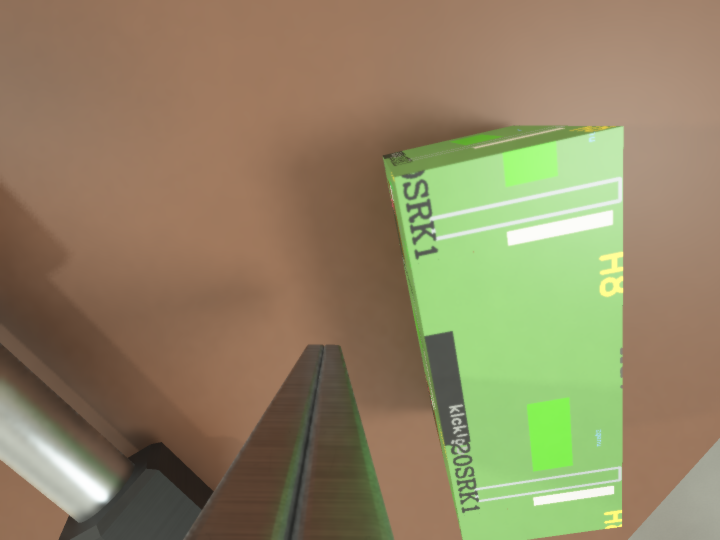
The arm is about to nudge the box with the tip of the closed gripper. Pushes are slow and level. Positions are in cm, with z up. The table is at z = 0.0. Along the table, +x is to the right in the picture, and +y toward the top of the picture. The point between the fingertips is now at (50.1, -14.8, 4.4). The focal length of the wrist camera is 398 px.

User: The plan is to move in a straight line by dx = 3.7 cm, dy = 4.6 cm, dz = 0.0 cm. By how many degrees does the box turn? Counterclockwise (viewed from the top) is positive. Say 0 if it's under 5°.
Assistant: -23

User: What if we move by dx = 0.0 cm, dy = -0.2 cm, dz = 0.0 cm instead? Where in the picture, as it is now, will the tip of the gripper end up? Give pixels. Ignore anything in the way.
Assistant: (325, 363)

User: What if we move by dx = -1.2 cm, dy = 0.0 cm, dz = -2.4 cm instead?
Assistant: (296, 315)

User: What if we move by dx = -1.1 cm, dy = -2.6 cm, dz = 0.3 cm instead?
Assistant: (286, 441)

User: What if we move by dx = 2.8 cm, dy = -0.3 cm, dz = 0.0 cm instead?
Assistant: (431, 368)

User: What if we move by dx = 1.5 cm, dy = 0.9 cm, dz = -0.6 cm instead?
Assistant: (381, 314)

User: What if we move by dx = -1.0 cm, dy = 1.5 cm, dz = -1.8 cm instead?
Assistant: (294, 278)

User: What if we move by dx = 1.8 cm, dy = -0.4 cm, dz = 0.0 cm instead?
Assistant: (391, 370)
